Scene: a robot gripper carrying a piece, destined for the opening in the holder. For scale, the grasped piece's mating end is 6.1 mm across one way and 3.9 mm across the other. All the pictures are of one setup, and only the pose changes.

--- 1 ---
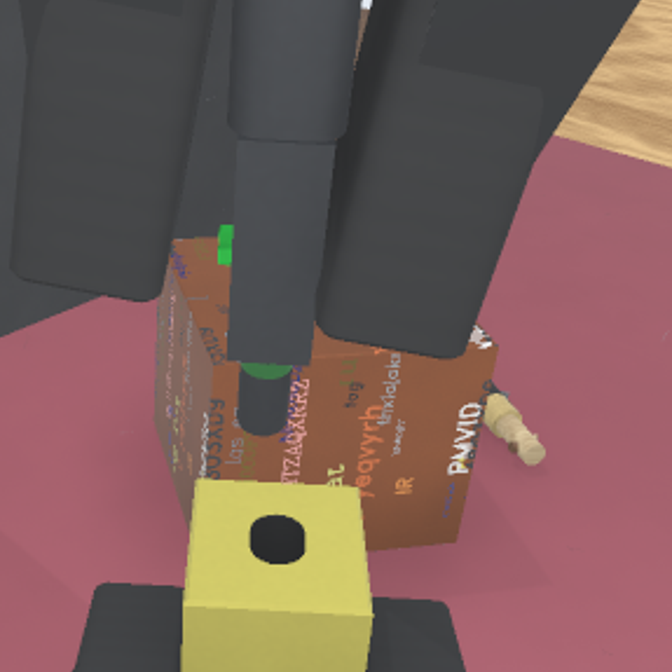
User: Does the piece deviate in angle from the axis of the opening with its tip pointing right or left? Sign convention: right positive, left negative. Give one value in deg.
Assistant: -1

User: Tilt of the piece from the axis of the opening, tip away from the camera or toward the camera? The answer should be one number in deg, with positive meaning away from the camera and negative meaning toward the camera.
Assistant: 10

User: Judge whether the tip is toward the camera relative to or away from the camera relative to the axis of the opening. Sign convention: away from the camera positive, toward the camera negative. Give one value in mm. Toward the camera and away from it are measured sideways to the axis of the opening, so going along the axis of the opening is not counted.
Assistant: -4.7

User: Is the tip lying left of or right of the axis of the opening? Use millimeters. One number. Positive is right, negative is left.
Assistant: -2.0

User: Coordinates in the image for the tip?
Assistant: (262, 411)

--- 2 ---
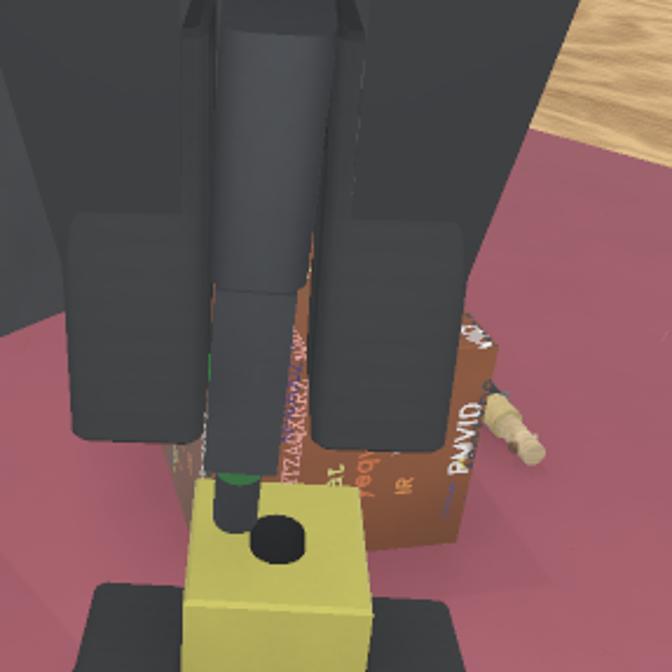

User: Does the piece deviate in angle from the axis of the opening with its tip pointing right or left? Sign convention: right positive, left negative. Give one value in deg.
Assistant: -2

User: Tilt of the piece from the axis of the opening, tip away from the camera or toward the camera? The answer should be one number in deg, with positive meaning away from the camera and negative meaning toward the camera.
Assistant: 7

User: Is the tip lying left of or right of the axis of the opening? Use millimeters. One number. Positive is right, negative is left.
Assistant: -3.9

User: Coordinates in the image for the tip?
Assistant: (235, 510)

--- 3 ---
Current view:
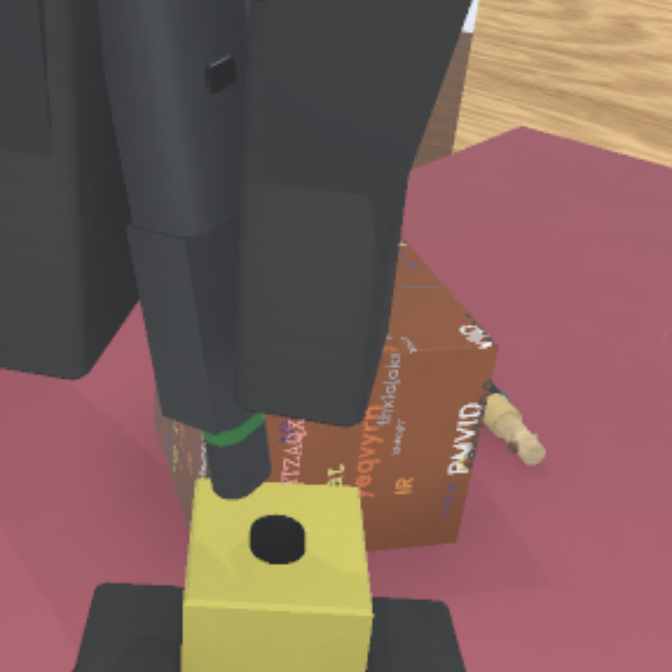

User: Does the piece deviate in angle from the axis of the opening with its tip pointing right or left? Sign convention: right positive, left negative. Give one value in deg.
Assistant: 9

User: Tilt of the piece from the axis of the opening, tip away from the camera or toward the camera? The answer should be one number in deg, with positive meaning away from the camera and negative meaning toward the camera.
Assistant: 2

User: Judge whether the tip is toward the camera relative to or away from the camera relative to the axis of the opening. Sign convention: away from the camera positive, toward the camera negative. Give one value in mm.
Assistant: 0.6

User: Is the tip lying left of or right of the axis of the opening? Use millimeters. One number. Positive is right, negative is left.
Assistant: -3.4

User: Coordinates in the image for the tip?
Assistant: (242, 480)

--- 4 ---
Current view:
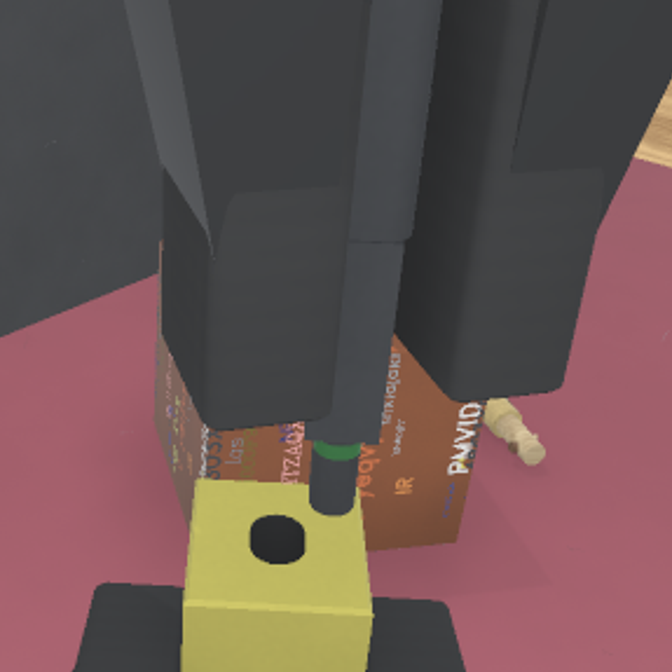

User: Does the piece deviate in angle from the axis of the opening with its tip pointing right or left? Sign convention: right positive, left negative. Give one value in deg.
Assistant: 0

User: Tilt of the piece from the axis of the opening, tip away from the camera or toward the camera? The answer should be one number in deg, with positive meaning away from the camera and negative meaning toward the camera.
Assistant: 0

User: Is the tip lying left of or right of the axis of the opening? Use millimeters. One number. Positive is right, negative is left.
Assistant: 4.4

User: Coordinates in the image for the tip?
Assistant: (331, 496)

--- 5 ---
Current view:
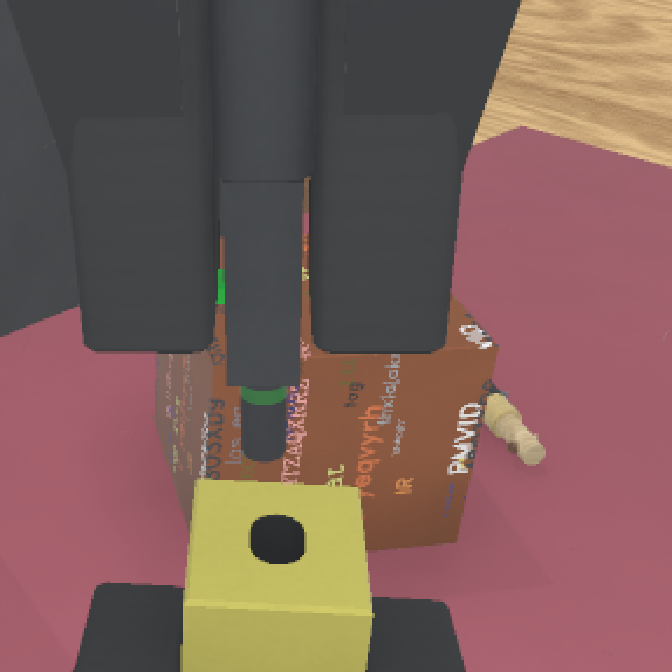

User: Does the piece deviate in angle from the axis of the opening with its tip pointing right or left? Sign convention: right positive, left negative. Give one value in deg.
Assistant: 3

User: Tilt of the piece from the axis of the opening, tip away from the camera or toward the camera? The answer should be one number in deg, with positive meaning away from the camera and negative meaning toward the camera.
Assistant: 1

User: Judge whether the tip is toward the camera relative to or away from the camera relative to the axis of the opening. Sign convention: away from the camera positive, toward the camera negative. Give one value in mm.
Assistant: 2.5

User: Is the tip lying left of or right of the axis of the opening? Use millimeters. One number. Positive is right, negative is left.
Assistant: -1.8

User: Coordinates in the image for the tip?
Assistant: (263, 443)

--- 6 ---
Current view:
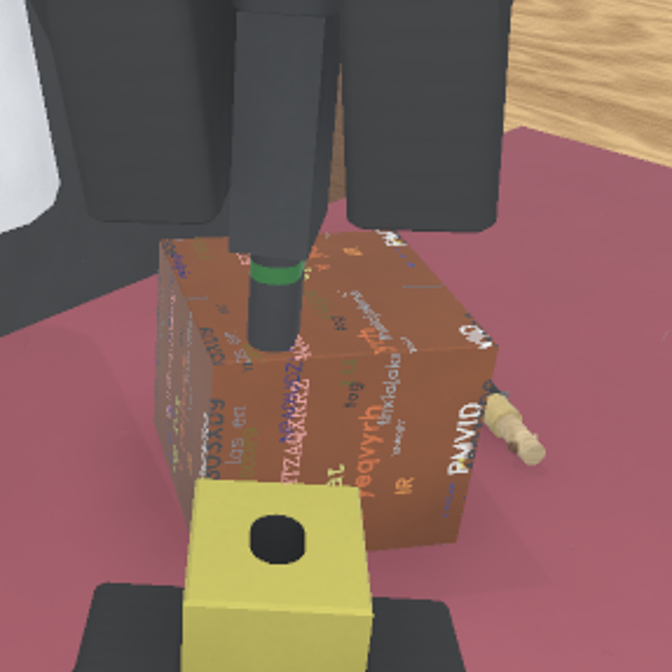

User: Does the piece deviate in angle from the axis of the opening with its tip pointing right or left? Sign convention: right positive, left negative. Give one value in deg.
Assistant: 0

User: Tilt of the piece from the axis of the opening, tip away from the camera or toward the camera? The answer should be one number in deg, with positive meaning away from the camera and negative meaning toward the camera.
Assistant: -1

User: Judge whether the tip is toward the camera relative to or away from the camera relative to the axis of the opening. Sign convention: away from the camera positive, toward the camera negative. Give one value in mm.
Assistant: 0.8

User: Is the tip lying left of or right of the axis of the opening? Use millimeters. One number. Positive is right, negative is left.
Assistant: -1.5

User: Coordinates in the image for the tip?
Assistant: (273, 335)

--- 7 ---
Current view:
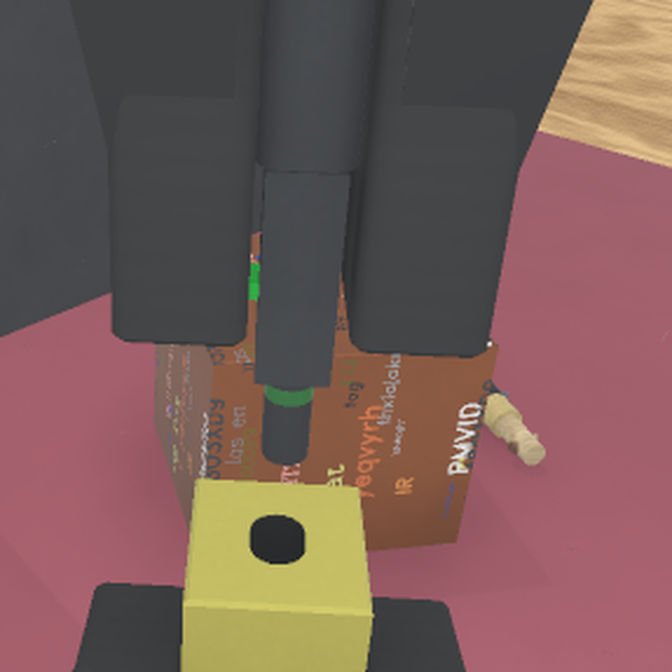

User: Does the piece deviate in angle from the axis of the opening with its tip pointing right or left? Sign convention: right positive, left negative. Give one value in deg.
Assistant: 0

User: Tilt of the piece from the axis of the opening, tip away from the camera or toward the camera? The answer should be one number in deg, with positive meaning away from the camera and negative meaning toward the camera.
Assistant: 0

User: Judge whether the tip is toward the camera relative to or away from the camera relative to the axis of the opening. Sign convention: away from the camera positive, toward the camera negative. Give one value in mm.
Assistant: 0.0

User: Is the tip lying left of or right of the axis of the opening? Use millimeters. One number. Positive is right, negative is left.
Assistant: 0.0

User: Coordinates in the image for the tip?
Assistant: (284, 446)

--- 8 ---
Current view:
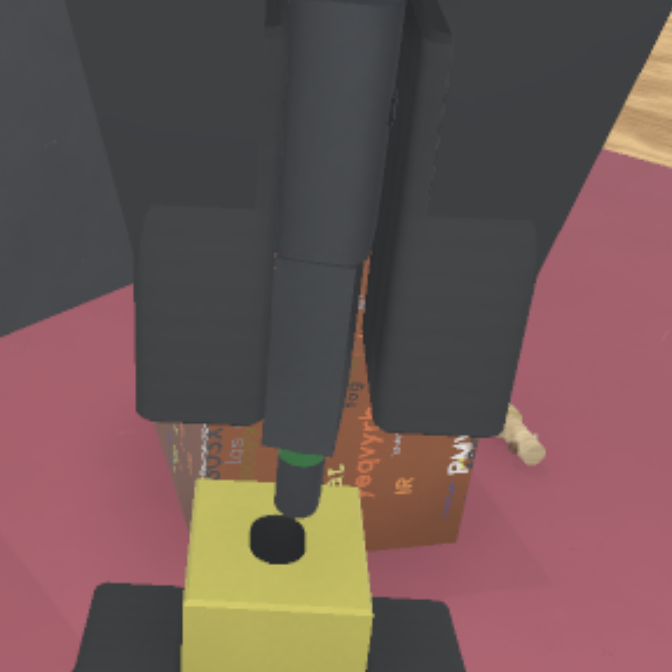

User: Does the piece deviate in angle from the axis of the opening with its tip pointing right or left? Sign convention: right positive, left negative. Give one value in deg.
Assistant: -1

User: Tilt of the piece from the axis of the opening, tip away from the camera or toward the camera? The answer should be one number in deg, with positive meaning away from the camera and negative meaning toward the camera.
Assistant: 3

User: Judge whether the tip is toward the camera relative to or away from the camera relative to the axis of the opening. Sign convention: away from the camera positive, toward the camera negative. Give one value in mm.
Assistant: 1.5

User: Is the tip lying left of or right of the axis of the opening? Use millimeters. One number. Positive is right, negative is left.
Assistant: 1.5

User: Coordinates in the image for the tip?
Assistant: (297, 497)
